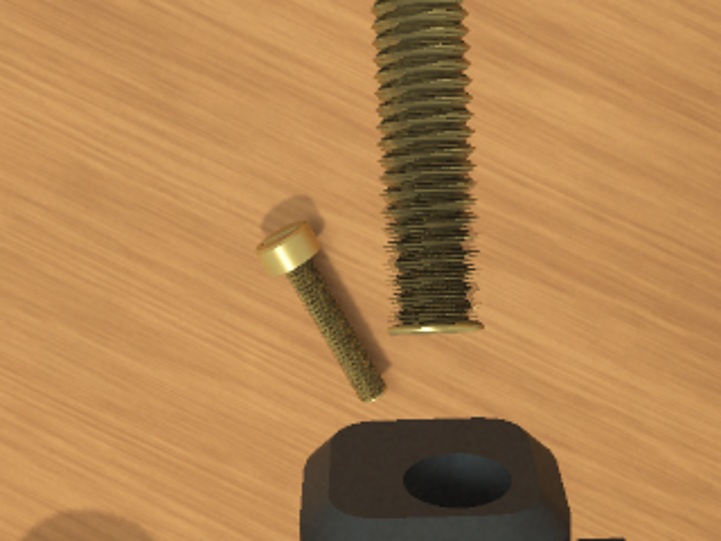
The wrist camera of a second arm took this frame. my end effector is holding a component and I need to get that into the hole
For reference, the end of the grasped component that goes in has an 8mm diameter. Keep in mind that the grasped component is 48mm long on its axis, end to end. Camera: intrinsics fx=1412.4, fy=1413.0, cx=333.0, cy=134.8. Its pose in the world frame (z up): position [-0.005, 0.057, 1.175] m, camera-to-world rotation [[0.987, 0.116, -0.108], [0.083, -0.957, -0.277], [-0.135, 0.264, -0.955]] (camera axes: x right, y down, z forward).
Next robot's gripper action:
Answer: Swing the component's rear end 23° closer to the camera, pivoting on its tip. Move the component 1.4 mm right and 2.1 mm closer to the camera. Then push it straight in.
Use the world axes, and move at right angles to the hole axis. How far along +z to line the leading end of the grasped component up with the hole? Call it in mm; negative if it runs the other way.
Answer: 2.0
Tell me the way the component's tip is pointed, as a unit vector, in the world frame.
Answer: [0.17, -0.91, 0.38]
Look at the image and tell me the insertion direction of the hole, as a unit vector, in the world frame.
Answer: [0.13, -0.99, -0.01]
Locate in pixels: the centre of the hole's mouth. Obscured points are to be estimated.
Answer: (457, 479)
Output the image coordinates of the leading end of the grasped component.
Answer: (435, 333)
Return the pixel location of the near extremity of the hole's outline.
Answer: (458, 508)
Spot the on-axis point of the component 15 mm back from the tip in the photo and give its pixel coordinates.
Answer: (426, 142)
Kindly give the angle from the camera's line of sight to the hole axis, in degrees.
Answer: 61
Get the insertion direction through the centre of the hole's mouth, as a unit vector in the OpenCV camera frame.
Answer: [0.04, 0.96, 0.27]
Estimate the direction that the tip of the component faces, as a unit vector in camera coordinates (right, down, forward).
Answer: [0.04, 0.99, -0.13]
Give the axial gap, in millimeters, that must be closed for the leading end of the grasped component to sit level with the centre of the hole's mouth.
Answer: 11.6 mm
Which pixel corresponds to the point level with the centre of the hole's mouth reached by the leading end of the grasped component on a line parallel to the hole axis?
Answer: (439, 466)
